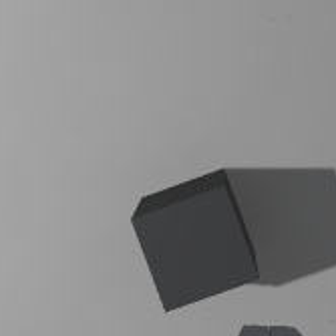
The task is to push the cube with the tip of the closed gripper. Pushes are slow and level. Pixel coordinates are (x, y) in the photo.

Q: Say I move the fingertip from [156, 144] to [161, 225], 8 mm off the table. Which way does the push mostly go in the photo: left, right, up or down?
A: down

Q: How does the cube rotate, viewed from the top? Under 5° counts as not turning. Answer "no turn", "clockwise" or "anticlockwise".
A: anticlockwise
